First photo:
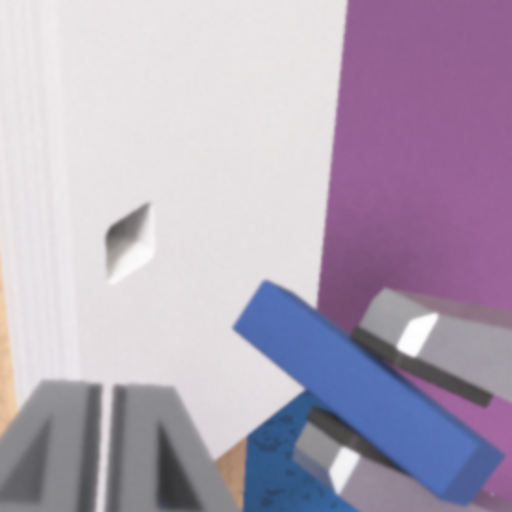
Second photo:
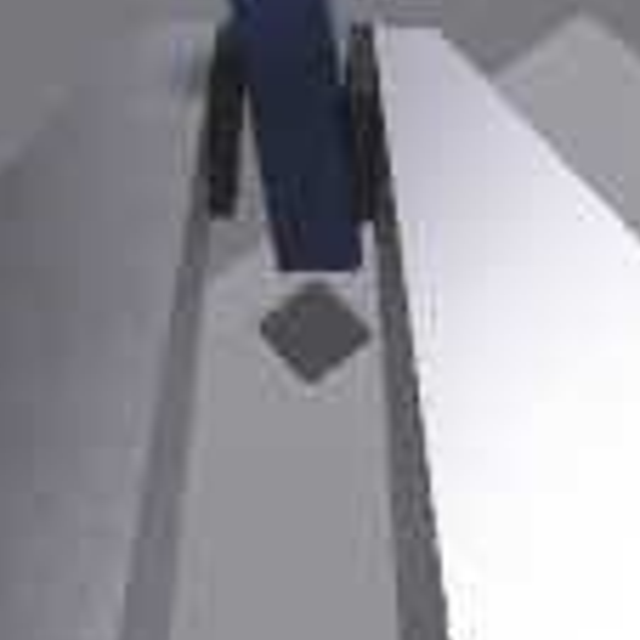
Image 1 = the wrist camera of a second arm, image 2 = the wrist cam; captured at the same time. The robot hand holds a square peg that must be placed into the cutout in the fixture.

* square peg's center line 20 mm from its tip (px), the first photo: [362, 388]
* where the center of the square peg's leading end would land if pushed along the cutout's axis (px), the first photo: [143, 245]

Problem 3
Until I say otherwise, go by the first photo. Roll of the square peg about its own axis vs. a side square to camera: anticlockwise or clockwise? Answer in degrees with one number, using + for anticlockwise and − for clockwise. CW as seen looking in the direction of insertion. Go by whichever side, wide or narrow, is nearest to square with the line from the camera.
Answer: 9
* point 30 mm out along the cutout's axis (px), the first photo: [292, 331]
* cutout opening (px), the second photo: [312, 330]
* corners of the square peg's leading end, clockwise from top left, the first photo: [264, 277], [295, 292], [262, 342], [230, 329]
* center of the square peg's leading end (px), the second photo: [319, 238]
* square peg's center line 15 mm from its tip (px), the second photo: [302, 129]
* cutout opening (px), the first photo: [130, 243]
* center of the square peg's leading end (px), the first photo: [263, 310]

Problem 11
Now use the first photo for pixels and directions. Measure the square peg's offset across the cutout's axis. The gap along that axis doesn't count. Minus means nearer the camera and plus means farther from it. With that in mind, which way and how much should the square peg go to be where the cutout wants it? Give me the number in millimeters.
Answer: -3.4 mm

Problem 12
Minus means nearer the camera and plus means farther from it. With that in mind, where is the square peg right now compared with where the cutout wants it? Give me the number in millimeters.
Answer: +3.4 mm

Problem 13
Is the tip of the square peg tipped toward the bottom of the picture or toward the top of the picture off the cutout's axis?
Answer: up

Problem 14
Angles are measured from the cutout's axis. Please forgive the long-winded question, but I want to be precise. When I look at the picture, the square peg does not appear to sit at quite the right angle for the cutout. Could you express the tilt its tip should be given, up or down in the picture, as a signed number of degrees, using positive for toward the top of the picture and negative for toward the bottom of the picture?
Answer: -8°

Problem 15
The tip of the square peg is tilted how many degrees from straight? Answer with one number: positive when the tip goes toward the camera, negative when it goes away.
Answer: -7°

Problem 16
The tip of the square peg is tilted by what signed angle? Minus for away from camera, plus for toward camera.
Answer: -7°
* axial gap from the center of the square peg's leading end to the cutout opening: 22.7 mm
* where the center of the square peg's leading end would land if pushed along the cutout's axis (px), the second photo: [315, 360]

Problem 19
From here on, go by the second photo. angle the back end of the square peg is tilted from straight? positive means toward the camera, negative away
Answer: -7°

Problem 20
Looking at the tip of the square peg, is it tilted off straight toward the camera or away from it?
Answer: Toward
